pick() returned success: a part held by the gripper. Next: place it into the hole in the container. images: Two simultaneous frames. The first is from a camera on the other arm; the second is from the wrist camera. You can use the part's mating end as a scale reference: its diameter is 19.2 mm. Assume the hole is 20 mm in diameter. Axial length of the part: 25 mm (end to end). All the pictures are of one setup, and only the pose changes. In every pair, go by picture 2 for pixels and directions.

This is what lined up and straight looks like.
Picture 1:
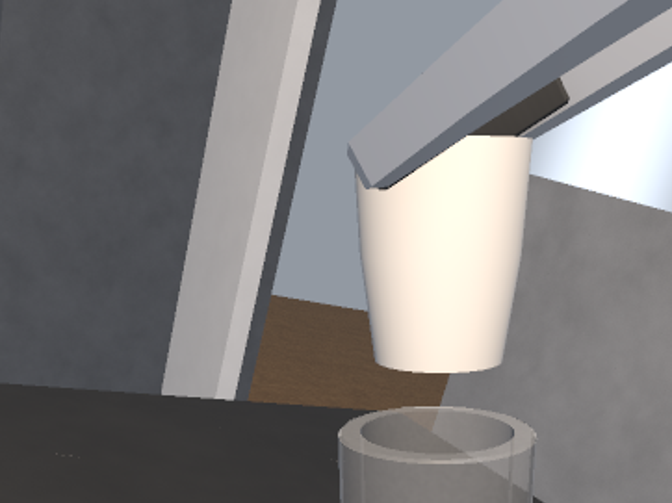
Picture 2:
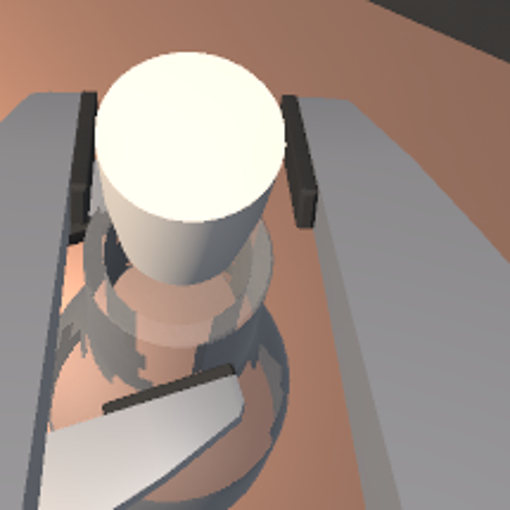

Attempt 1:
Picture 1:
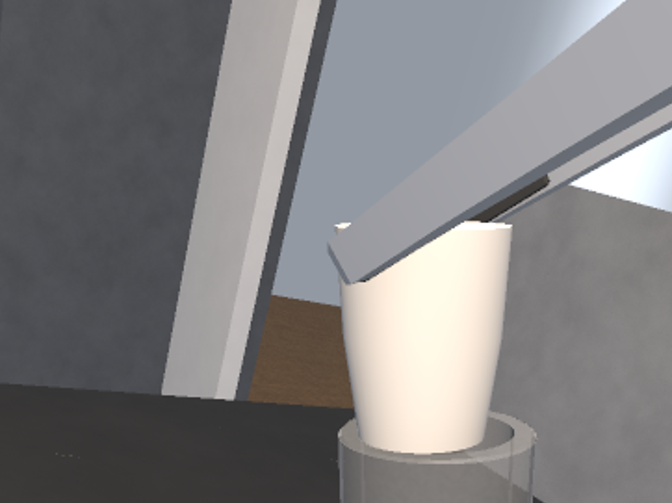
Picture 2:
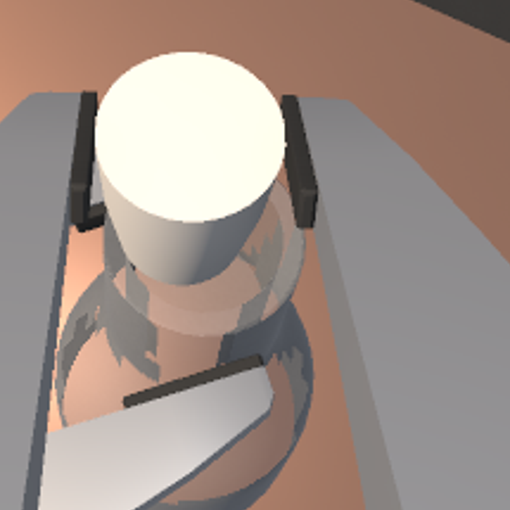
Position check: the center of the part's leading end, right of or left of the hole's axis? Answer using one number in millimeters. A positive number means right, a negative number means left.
-3.1
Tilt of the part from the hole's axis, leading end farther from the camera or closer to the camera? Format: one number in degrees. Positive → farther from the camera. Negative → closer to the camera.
0
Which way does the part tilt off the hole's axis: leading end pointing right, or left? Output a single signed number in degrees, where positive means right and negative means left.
0
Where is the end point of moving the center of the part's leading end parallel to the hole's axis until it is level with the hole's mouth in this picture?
(180, 226)
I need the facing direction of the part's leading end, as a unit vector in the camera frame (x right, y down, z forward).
[-0.01, 0.49, 0.87]

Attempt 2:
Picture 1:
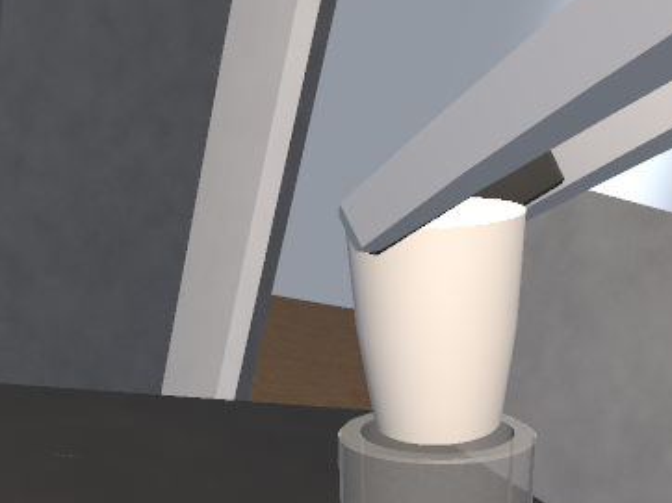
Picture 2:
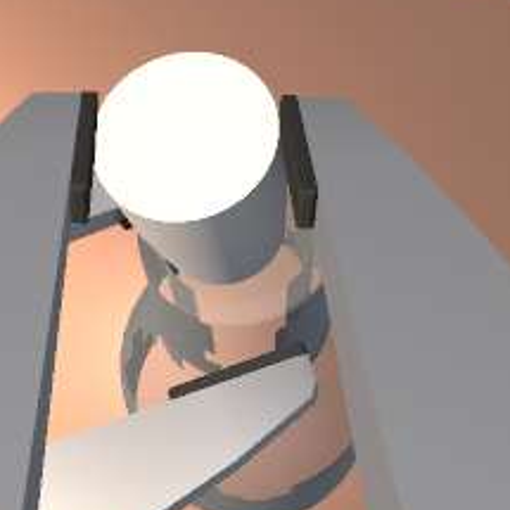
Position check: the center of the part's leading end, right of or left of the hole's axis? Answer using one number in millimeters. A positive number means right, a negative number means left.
-1.7
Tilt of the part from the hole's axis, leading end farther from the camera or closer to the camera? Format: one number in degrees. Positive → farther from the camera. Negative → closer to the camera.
-1
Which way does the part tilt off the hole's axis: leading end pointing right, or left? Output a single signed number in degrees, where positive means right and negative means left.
+7
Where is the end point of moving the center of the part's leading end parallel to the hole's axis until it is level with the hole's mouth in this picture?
(223, 231)
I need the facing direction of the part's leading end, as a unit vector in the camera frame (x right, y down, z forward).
[0.23, 0.48, 0.85]

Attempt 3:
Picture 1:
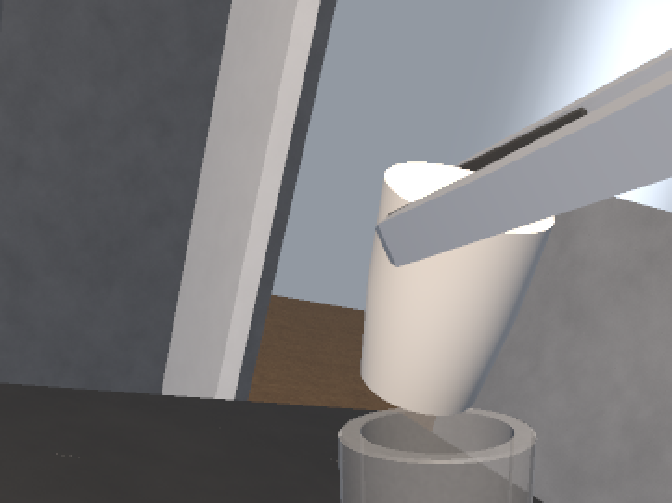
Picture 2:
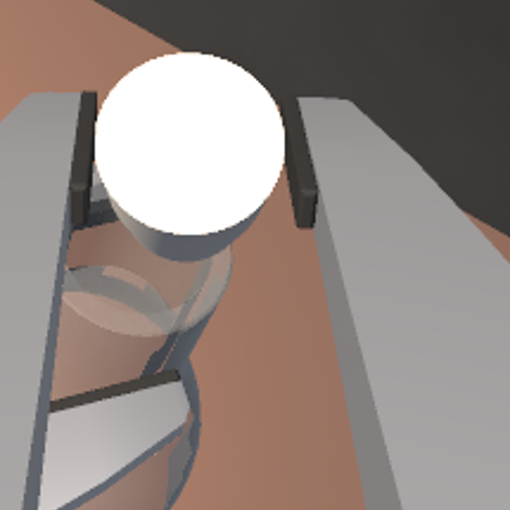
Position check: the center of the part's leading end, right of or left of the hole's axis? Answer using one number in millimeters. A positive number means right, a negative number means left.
+3.6
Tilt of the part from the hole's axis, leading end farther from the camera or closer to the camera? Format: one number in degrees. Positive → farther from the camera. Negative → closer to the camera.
+20
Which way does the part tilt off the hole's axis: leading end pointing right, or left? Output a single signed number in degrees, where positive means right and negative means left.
+5
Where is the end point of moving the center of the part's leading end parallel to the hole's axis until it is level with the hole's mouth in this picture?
(177, 220)
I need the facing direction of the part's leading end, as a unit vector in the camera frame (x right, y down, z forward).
[0.02, 0.33, 0.94]

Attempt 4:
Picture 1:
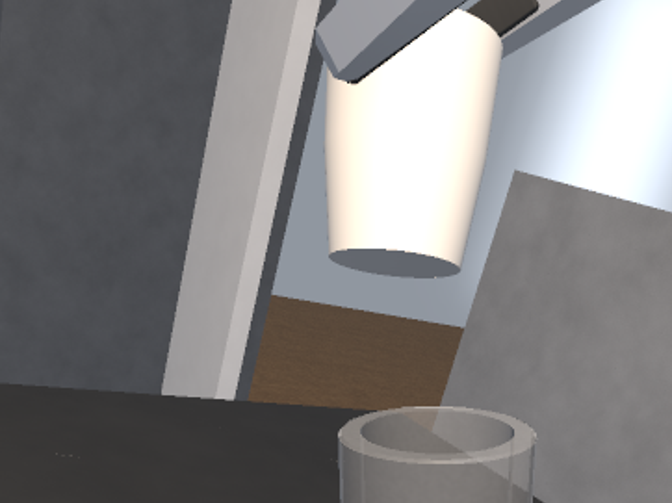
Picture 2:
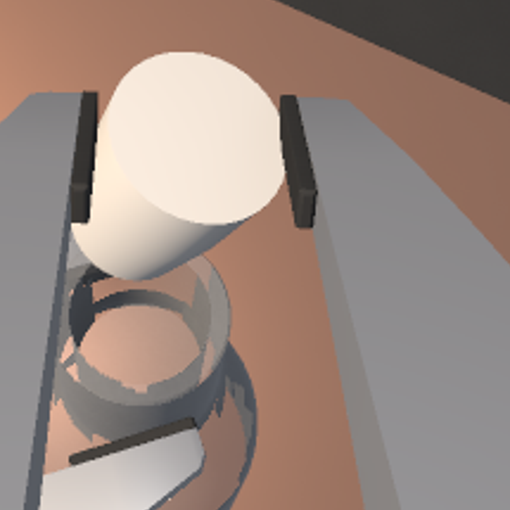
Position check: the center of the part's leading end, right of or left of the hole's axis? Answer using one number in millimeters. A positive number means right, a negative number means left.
-1.2
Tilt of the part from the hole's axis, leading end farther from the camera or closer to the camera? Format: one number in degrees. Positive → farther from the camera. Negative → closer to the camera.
+1
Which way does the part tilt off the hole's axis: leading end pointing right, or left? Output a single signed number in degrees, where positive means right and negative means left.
-17
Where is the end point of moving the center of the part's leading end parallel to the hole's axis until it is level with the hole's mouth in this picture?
(131, 277)
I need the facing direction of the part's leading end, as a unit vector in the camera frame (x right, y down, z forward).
[-0.30, 0.45, 0.84]

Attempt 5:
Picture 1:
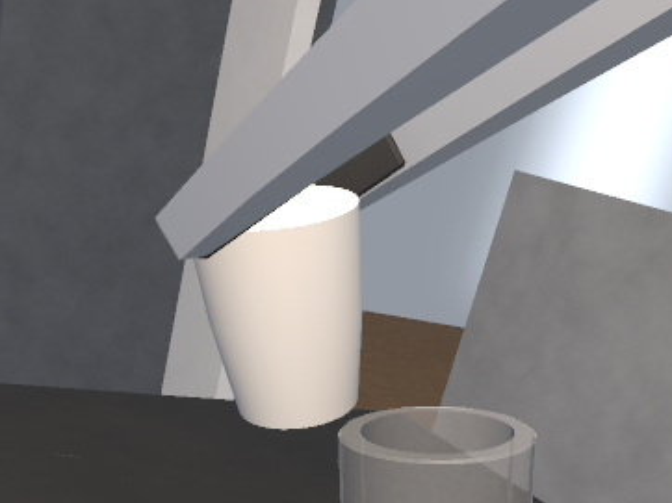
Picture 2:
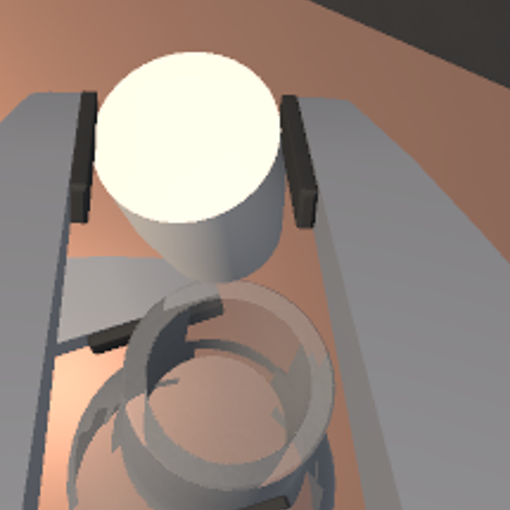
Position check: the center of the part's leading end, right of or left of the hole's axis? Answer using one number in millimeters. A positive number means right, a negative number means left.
-5.2
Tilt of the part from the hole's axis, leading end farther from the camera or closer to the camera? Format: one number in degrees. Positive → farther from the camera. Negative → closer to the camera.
+3
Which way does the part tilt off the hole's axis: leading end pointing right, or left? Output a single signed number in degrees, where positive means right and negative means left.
+12
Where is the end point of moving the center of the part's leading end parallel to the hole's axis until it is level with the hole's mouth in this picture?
(217, 232)
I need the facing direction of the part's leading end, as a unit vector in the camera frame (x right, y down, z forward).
[0.21, 0.47, 0.86]
